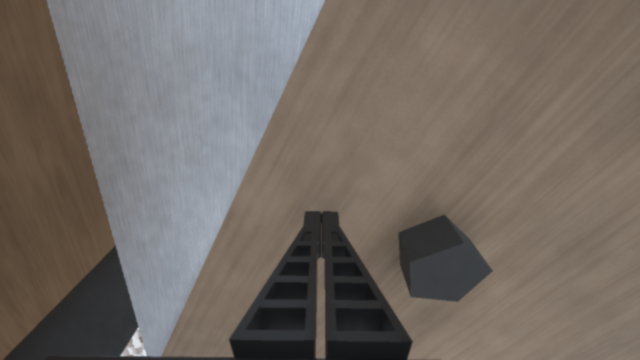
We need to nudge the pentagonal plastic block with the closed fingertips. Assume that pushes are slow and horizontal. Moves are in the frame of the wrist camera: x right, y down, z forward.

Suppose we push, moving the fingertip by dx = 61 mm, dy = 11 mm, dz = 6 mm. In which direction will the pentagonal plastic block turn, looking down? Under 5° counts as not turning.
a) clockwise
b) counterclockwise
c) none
a
